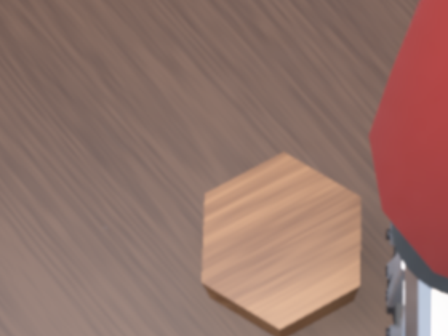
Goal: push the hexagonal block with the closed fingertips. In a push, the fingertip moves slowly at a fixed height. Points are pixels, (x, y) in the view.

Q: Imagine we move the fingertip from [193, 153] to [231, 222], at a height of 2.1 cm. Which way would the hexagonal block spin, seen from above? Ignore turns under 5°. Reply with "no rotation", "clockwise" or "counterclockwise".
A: counterclockwise
